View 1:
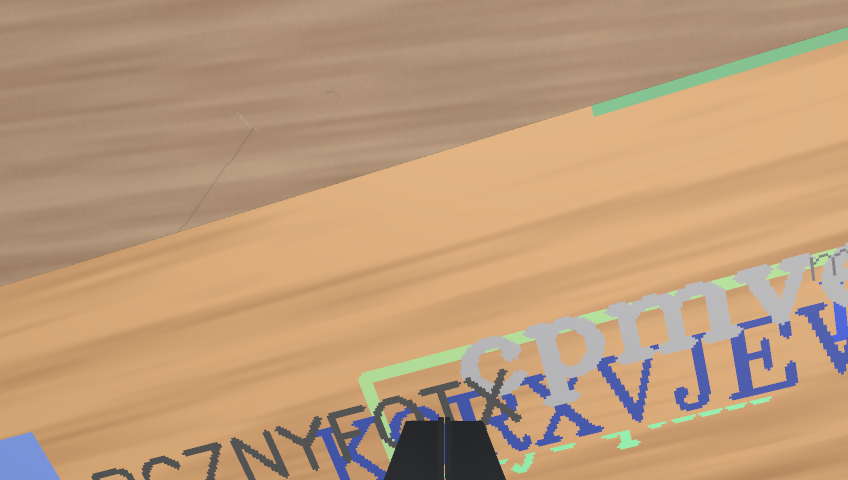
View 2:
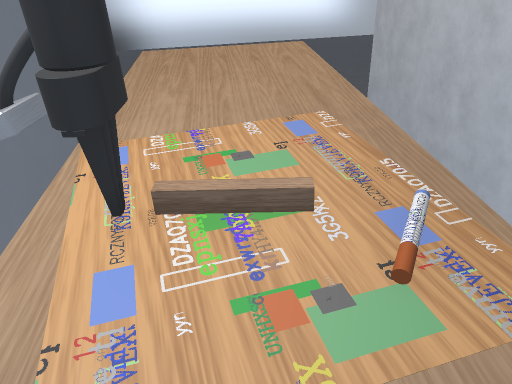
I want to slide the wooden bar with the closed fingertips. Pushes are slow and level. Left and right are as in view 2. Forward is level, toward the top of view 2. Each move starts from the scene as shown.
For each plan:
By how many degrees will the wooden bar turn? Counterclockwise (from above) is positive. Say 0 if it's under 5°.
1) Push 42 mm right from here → 0
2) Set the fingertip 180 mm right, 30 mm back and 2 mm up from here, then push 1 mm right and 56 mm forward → 23
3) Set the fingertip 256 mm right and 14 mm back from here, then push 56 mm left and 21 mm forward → 0
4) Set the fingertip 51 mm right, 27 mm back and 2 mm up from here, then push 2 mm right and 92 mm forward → -36
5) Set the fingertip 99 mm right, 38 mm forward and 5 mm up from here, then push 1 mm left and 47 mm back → 26
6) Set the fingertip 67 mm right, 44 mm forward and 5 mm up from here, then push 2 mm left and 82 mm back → 37
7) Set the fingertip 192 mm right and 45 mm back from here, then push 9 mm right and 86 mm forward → 28
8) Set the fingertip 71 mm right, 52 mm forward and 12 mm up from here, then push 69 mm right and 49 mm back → 0
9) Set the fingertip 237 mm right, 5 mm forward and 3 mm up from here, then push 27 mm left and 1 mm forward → 0
